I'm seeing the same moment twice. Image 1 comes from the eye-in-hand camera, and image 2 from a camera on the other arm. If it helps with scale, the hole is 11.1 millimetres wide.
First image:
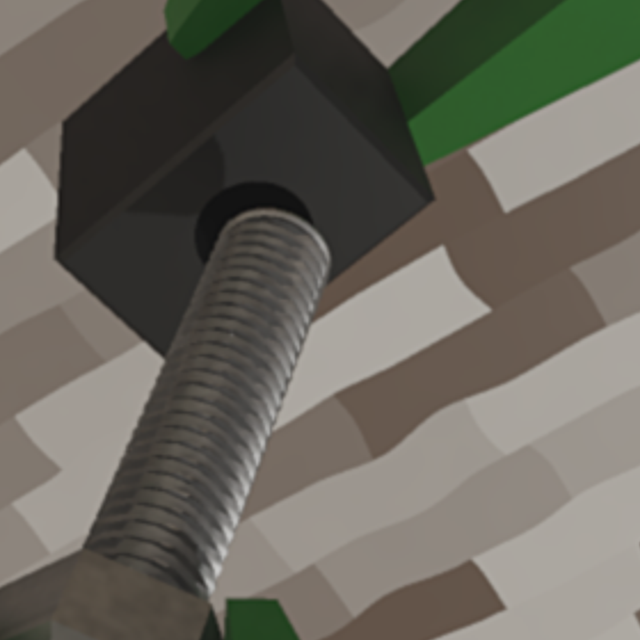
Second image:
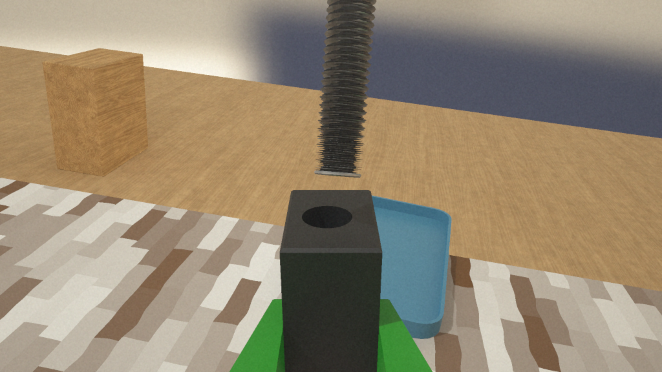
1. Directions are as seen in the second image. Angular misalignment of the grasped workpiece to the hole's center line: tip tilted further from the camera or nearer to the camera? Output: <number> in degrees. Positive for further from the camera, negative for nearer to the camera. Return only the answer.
-20.9

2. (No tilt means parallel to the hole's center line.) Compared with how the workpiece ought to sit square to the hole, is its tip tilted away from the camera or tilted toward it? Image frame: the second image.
Toward it

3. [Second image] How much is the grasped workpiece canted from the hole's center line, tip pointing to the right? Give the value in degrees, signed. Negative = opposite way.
-4.5

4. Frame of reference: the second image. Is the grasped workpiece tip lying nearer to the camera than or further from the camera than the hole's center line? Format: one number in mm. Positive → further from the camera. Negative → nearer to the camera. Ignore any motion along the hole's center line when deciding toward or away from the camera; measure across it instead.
-3.4

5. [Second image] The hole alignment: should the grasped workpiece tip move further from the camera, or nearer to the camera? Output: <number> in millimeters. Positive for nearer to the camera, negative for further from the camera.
-3.4
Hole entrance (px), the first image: (254, 235)
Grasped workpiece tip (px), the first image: (275, 252)
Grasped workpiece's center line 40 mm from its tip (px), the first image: (134, 601)
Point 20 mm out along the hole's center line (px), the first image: (271, 346)
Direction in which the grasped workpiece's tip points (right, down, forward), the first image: [0.32, -0.61, 0.73]
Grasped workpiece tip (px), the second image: (337, 175)
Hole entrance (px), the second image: (327, 216)
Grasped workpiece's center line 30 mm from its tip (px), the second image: (349, 27)
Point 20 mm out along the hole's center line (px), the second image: (326, 128)
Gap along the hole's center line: 10.9 mm
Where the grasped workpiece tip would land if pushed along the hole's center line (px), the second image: (337, 223)
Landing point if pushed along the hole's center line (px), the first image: (265, 196)

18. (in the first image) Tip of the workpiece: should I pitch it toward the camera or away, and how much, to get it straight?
Away, 7.7°
